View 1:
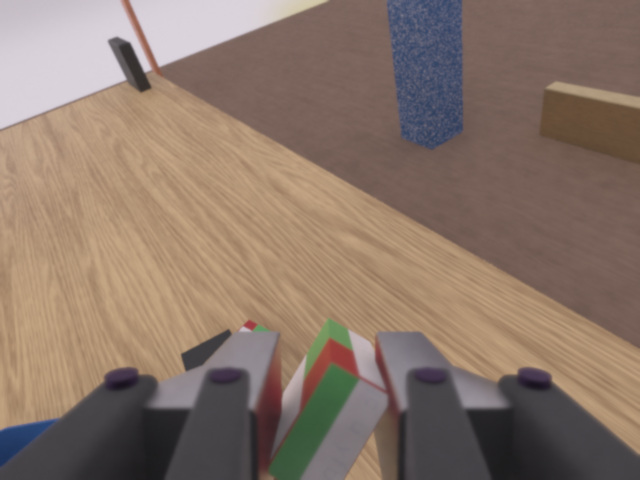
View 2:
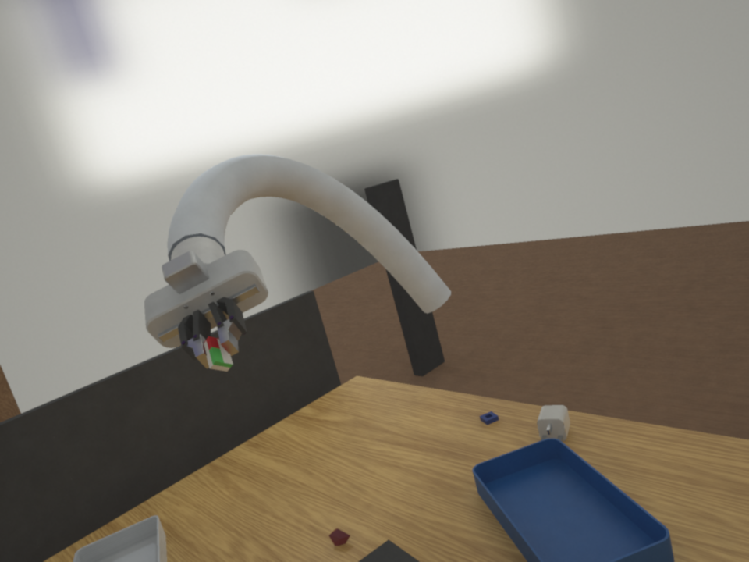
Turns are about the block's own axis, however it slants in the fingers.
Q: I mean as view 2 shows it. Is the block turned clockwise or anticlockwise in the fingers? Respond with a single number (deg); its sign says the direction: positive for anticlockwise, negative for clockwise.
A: 31
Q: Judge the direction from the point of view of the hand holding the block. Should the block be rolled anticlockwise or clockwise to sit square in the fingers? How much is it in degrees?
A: Anticlockwise, 31 degrees
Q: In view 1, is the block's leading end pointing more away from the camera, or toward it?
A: Away
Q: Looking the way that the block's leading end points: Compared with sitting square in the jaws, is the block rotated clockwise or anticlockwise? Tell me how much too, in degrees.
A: Clockwise, 31 degrees
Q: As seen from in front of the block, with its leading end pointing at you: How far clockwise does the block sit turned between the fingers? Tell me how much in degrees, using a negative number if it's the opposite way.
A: -31
